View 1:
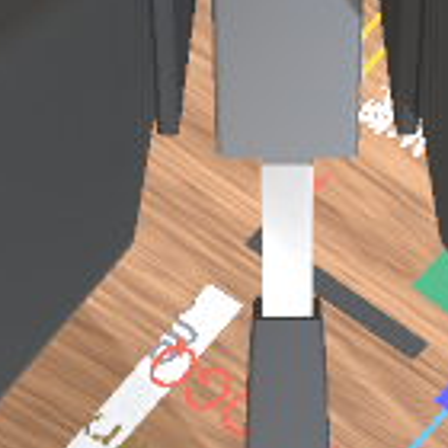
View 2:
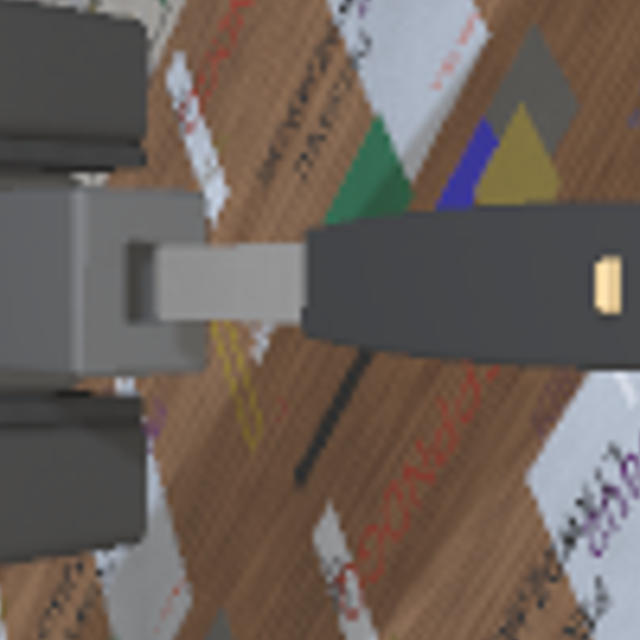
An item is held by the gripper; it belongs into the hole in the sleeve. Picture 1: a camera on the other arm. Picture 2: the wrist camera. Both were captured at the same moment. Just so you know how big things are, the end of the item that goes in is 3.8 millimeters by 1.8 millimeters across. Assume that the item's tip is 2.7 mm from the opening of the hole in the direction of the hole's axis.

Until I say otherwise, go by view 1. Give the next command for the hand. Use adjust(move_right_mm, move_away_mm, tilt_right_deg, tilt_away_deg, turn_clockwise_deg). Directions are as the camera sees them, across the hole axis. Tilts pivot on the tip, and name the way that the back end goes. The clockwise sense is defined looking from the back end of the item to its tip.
adjust(0.0, 0.0, 0, 0, 0)
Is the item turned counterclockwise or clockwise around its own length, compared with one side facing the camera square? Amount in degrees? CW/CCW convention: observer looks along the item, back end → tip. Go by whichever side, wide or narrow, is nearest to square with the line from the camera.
0°
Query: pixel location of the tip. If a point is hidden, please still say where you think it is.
(287, 157)
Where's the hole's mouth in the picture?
(287, 127)
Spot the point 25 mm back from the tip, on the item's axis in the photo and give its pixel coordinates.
(287, 409)
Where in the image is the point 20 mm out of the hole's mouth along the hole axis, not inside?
(287, 337)
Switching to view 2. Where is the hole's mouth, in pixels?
(145, 282)
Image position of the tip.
(171, 282)
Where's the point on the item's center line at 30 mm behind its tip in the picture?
(530, 285)
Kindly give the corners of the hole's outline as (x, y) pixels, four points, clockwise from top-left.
(126, 241), (165, 241), (165, 323), (126, 323)
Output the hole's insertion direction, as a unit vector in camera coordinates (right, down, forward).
[-0.68, -0.01, 0.73]
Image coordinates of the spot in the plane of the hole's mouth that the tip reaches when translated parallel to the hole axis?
(145, 282)
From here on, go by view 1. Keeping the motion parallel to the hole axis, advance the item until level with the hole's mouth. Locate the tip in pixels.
(287, 127)
